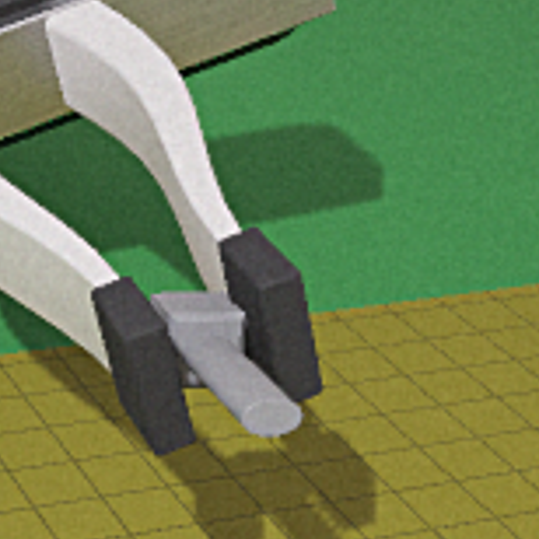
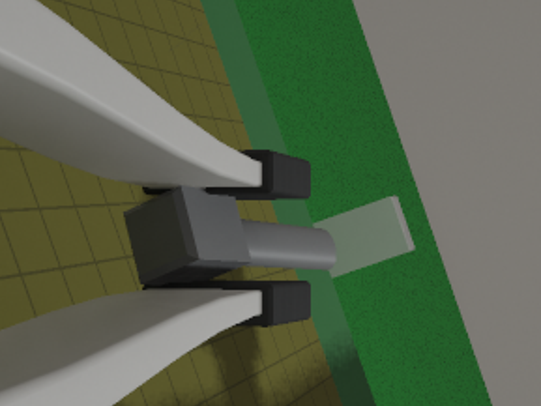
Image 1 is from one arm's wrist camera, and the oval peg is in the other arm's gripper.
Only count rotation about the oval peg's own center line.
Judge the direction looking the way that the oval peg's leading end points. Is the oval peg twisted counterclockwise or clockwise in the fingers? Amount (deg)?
19.3 degrees counterclockwise

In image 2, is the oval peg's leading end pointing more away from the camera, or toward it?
away

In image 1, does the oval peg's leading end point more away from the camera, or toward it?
toward

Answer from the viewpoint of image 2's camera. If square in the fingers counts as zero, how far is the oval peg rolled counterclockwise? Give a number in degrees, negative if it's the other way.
19.3

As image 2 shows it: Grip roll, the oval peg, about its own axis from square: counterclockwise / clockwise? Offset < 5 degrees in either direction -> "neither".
counterclockwise
